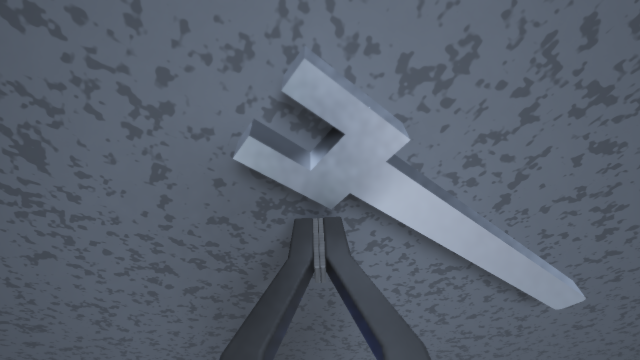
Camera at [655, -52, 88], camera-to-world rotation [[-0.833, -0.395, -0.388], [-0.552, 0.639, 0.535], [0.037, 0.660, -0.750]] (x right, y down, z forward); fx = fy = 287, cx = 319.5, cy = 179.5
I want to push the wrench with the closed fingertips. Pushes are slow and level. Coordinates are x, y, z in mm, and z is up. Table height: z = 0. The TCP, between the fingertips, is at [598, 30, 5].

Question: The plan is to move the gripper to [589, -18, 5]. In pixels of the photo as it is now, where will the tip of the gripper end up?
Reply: [408, 163]

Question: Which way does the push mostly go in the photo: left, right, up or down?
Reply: right

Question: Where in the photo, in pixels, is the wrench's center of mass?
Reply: [455, 226]

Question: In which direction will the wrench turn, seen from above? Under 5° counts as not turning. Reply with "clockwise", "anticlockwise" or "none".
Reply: clockwise
